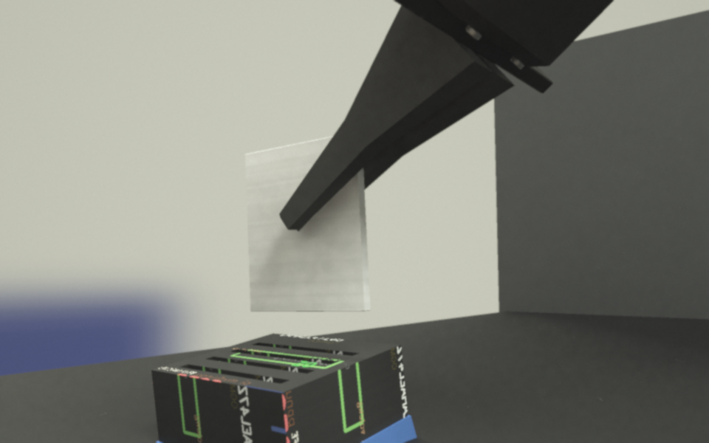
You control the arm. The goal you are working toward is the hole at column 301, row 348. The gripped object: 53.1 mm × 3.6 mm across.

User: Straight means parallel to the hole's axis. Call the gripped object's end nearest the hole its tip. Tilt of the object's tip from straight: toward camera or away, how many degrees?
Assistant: Toward, 6°

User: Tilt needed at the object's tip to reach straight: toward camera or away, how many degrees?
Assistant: Away, 6°

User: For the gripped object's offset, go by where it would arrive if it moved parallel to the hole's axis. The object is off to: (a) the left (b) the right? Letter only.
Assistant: b

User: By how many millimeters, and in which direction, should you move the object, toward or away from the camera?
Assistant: 8.9 mm away from the camera

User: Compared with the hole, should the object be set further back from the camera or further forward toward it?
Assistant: Further back

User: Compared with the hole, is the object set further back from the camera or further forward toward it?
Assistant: Further forward

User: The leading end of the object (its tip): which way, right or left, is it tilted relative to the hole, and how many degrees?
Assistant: Left, 3°

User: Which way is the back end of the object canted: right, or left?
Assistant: It's canted right.
